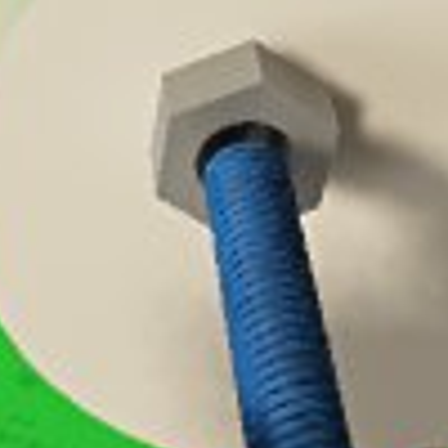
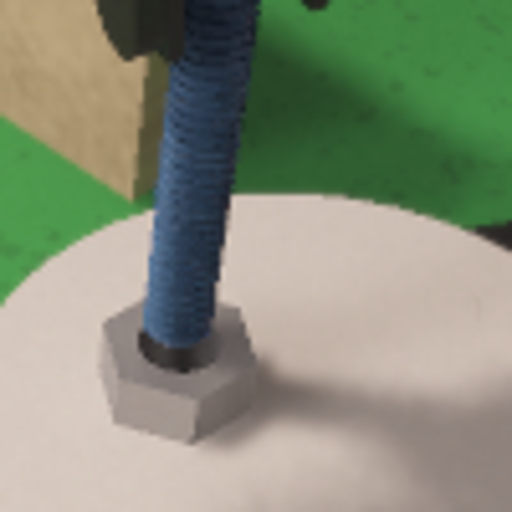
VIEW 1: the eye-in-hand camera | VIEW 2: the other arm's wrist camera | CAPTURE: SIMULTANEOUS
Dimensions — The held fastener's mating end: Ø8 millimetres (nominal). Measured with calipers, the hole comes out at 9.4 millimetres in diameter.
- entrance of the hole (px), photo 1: [246, 163]
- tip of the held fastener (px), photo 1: [245, 174]
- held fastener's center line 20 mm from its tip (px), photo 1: [274, 320]
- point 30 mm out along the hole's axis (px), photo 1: [290, 390]
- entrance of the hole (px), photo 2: [179, 342]
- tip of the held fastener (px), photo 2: [177, 323]
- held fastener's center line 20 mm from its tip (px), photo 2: [195, 180]
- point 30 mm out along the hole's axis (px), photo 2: [208, 125]
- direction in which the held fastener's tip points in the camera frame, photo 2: [0.01, 0.61, 0.79]
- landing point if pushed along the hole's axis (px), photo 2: [175, 339]
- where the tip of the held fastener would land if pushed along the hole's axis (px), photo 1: [242, 158]
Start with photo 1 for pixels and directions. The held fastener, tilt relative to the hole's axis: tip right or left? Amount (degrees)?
0°
